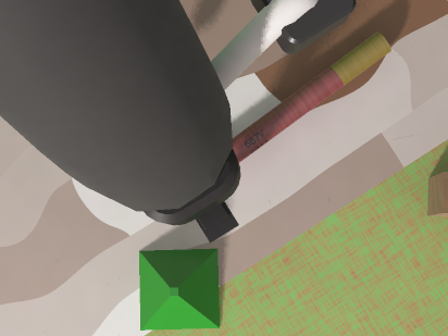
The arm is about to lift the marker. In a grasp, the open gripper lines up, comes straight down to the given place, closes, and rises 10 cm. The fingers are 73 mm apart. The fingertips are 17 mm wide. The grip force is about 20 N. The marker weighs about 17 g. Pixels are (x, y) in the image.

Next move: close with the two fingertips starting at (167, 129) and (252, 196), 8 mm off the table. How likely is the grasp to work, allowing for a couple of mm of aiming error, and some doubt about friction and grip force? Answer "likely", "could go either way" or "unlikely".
could go either way
